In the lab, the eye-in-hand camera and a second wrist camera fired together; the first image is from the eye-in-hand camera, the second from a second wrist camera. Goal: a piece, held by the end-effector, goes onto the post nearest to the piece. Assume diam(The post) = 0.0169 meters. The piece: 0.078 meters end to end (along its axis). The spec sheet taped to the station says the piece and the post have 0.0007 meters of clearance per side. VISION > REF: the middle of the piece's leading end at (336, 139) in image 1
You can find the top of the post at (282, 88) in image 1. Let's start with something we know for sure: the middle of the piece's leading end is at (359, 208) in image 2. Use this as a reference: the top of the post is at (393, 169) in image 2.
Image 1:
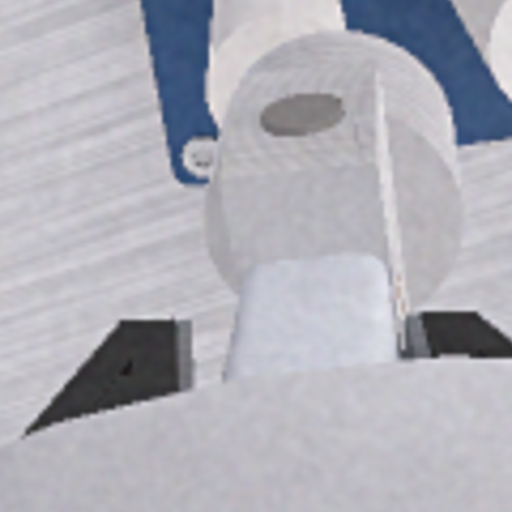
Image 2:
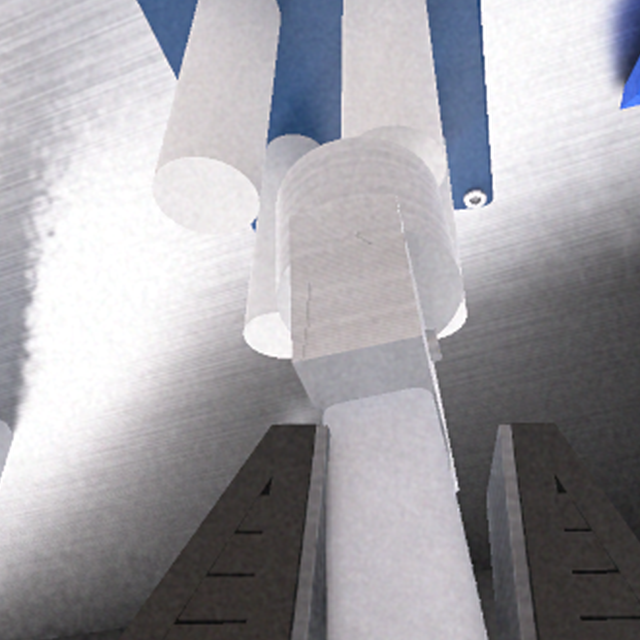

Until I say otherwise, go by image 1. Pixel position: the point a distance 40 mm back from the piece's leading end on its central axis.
(325, 345)
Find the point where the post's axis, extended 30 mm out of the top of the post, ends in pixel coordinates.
(290, 183)
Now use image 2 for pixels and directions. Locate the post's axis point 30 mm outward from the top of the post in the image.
(402, 318)
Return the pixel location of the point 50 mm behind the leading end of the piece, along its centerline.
(400, 522)
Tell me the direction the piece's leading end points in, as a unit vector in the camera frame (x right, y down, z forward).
[-0.15, -0.76, 0.63]
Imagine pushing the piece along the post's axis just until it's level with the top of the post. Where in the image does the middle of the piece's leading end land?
(359, 159)
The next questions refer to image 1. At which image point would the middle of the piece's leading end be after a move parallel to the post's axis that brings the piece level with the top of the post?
(330, 107)
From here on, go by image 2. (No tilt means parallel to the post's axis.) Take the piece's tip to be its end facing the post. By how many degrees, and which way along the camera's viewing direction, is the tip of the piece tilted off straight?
6° away from the camera
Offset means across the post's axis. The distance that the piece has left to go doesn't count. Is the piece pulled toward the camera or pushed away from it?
pulled
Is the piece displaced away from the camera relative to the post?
No
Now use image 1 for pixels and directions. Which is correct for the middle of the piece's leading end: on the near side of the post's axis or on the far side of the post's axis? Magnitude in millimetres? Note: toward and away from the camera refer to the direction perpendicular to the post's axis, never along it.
Far side, 3 mm
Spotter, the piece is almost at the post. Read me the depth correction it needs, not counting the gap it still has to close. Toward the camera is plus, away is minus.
+3 mm
